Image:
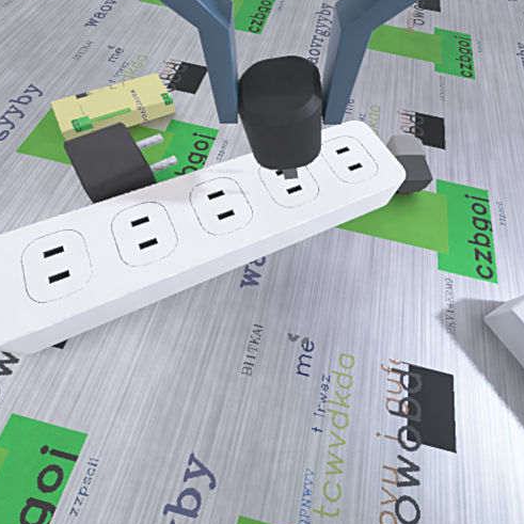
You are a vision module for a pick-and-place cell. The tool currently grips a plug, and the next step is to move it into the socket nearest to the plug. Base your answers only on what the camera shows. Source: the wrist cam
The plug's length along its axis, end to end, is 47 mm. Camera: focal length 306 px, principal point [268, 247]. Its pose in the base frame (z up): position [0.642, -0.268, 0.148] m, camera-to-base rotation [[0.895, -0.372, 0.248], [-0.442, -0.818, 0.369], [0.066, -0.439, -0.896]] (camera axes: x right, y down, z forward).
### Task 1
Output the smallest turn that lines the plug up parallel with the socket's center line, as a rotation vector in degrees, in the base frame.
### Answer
[-1, 15, 0]
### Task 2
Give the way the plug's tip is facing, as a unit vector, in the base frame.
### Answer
[0.26, 0.02, -0.96]
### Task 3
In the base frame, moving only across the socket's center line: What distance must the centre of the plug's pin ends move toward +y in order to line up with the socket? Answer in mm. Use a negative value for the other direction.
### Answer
3.5
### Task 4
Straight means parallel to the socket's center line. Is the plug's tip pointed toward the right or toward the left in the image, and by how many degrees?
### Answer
Toward the right, 11°
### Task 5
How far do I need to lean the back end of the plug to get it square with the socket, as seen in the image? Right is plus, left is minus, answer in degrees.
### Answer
11°
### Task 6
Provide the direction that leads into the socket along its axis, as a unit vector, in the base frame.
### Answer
[0.00, 0.00, -1.00]
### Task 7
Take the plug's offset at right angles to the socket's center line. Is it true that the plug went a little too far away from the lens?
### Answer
No
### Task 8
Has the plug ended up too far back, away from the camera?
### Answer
No
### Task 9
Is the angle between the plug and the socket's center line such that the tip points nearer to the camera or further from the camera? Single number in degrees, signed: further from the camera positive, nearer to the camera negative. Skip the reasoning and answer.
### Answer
10
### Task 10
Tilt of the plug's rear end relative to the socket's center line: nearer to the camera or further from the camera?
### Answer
Nearer
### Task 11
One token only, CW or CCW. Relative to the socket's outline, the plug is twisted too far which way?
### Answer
CW
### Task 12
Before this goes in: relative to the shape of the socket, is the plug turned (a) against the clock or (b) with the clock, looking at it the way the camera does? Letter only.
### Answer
b
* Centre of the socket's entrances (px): [288, 180]
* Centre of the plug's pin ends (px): [290, 166]
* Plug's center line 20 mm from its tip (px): [286, 138]
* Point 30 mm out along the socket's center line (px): [297, 136]
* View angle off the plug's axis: 33 degrees
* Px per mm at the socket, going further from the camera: 1.5
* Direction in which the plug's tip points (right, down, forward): [0.16, 0.31, 0.94]
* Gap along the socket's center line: 15.8 mm
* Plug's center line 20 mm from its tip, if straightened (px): [297, 132]
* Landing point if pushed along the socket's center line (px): [286, 187]
